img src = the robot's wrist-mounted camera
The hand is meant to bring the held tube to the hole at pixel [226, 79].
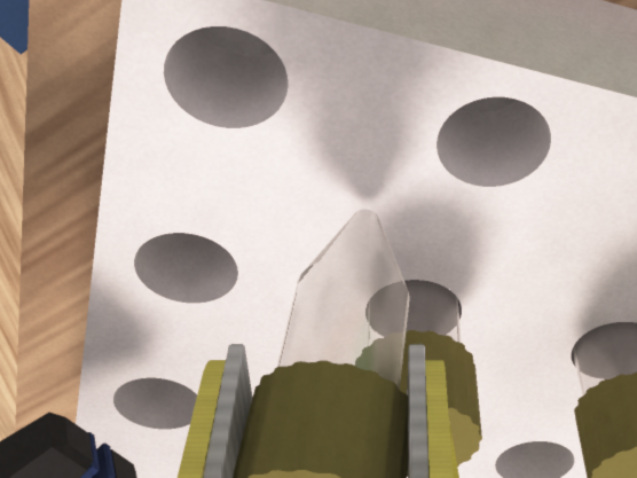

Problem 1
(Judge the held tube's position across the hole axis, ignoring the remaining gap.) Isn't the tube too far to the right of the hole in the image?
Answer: Yes

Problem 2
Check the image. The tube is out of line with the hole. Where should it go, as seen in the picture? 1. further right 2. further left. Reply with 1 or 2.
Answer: 2

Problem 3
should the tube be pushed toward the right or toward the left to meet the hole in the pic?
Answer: toward the left

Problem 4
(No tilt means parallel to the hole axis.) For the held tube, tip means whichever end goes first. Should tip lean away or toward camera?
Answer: away

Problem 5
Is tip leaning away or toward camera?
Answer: toward

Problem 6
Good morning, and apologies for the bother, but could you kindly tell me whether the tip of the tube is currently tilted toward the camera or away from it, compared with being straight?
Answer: Toward

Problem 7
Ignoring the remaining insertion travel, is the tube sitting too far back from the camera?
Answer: Yes.

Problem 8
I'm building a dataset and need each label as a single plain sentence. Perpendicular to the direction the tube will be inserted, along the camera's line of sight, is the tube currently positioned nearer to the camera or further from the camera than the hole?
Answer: It is positioned further from the camera.

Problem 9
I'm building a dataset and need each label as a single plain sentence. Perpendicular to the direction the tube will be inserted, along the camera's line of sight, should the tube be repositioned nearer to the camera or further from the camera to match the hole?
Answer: It should be repositioned nearer to the camera.

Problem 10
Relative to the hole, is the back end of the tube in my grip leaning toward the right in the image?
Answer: No
